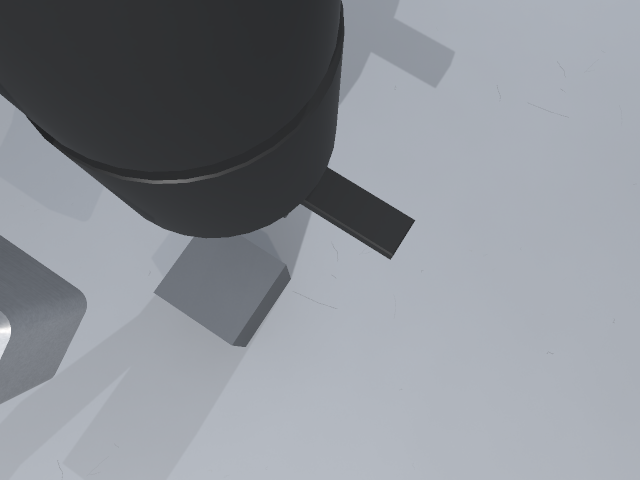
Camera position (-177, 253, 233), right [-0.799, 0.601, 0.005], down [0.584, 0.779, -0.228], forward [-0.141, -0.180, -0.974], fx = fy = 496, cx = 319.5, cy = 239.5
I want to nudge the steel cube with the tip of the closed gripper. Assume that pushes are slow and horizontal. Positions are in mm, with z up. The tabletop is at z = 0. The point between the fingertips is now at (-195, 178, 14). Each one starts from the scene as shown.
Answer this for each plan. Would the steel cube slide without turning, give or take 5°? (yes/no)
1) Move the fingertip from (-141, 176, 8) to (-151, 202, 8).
no
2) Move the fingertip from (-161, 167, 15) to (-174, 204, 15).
no
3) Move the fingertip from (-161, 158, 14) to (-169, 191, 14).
no
